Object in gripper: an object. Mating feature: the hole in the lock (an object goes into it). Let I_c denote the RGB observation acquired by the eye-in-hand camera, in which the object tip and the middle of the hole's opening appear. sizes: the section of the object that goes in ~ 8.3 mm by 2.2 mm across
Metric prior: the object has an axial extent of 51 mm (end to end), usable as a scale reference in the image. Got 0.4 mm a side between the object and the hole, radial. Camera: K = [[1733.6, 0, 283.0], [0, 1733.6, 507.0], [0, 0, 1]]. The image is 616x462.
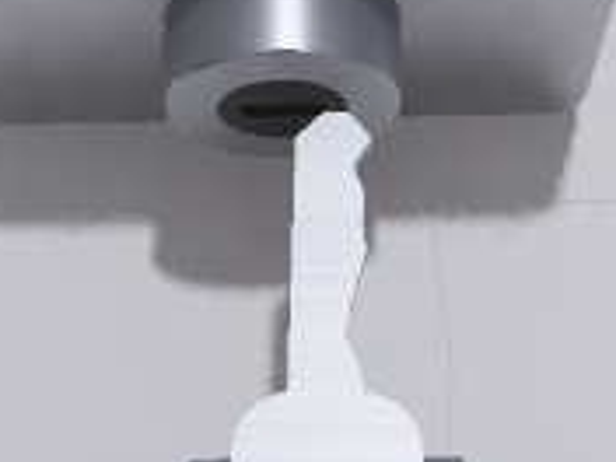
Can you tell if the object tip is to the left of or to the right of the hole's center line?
right
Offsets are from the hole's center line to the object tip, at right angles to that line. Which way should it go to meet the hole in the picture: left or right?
Left
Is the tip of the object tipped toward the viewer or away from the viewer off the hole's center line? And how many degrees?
away, 4°
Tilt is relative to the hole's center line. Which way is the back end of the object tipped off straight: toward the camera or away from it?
The back end is tipped toward the camera.
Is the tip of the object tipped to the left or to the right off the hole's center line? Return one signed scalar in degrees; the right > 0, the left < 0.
2
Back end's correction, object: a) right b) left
a
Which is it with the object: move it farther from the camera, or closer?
Move it farther from the camera, 3.1 mm.
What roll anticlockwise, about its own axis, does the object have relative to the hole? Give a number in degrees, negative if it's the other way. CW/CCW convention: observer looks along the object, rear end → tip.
0
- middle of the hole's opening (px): [282, 109]
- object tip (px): [335, 117]
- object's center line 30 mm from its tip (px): [329, 380]
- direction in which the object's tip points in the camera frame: [0.03, -0.96, 0.29]
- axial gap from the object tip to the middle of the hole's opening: 2.4 mm
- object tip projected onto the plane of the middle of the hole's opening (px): [335, 96]
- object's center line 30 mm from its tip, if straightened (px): [339, 387]
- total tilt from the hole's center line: 5°
